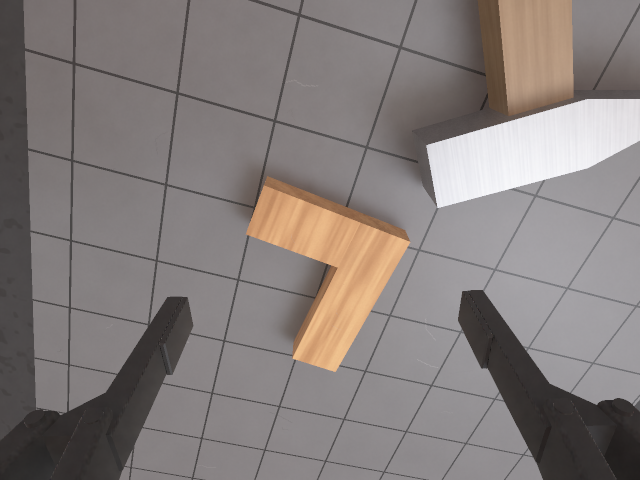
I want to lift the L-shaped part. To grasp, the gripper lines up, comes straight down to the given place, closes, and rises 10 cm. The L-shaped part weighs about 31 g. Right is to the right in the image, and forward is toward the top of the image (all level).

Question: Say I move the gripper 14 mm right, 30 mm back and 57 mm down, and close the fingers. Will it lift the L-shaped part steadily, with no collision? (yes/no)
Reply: yes
